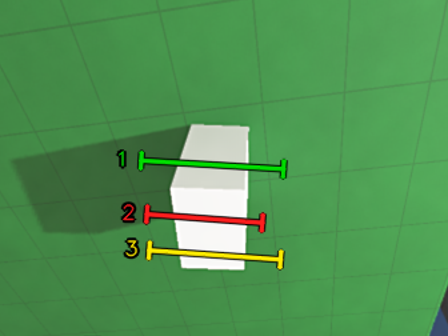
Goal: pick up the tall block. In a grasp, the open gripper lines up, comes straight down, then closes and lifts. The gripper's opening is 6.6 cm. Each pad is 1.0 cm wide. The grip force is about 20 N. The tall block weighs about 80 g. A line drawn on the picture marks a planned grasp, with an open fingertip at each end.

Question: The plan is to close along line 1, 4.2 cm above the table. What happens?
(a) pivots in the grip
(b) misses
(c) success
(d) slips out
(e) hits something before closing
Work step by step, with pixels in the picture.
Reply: Open fingertips: [141, 160] and [283, 169]
Way in: clear.
The fingers overlap it by 2.6 cm from their tips.
Width at the pads: 3.0 cm
Once gripped, the pads press on it head-on.
Weight: about 80 g
Center of mass: [216, 194], 2.0 cm horizontally from the middle of where it's gripped
The pads can hold that.
Answer: c
